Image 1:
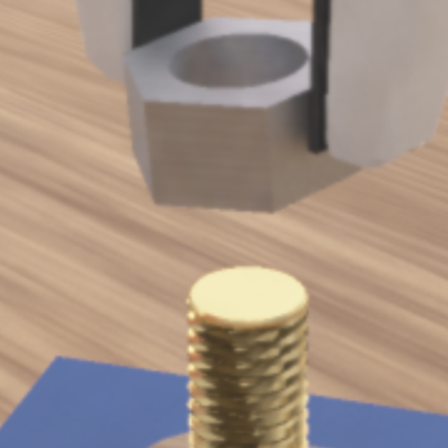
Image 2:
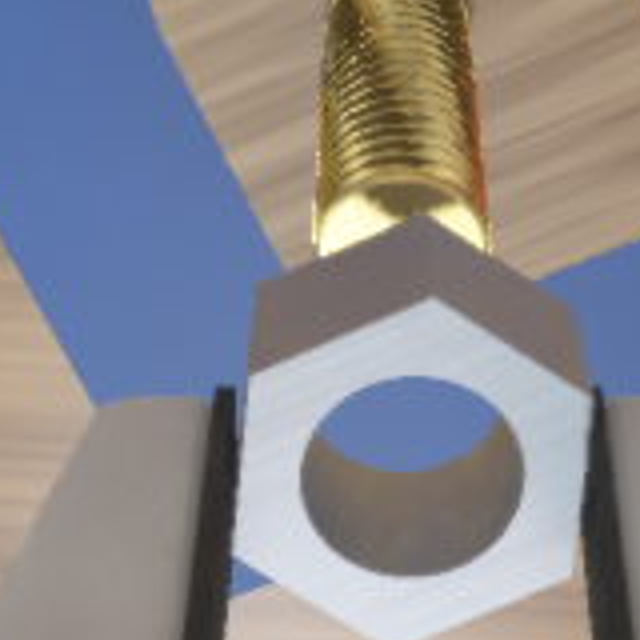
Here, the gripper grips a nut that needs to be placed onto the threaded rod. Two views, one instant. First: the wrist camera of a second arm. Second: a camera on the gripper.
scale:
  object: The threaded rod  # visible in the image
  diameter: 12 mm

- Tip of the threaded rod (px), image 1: (247, 293)
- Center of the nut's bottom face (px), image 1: (245, 163)
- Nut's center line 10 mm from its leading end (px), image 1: (237, 62)
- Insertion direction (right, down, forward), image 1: [0.02, 0.85, 0.52]
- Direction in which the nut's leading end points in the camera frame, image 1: [0.08, 0.84, 0.54]
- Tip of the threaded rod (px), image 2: (401, 254)
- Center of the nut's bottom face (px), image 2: (405, 377)
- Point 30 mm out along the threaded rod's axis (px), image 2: (407, 564)
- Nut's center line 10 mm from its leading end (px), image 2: (412, 476)
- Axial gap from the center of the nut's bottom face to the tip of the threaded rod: 13 mm
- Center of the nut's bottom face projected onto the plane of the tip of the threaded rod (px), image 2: (402, 254)
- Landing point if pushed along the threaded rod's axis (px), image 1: (246, 293)
